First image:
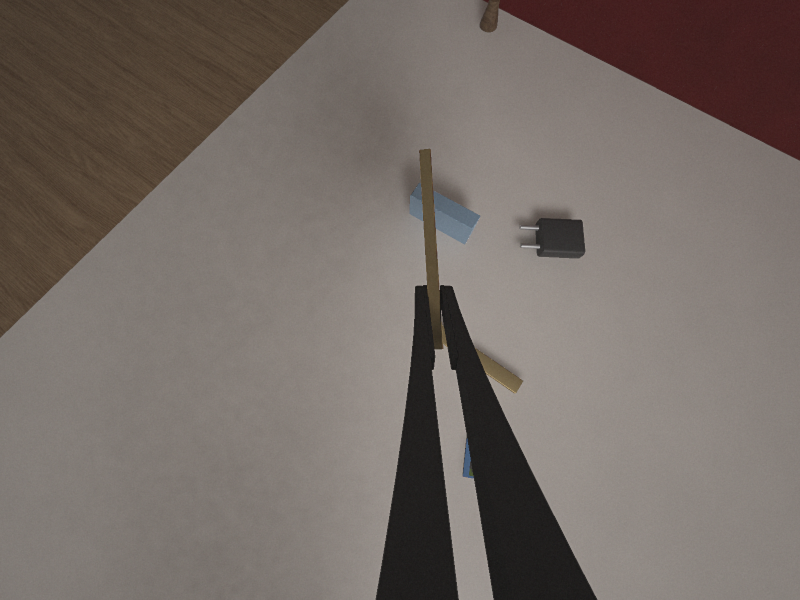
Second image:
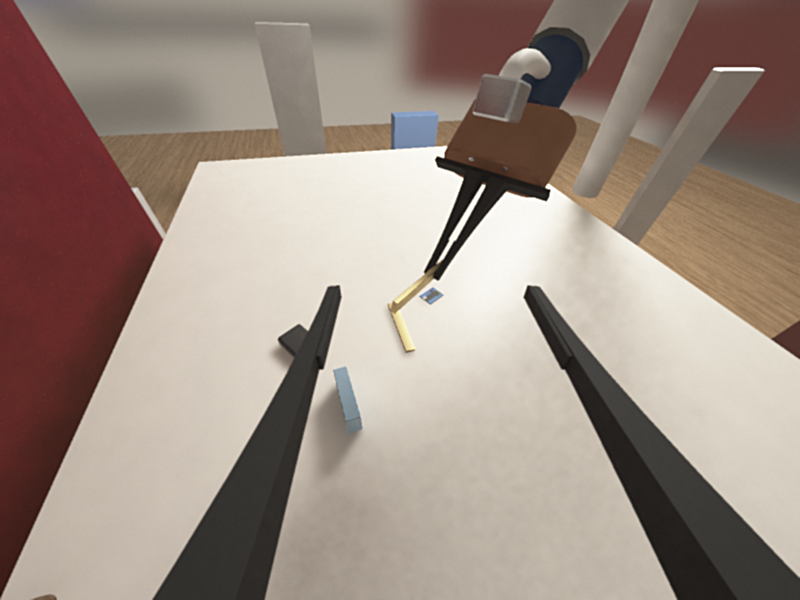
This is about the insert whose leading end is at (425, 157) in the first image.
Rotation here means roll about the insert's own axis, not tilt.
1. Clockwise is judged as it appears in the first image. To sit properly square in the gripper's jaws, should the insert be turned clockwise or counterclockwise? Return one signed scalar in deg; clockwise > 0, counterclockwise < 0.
6
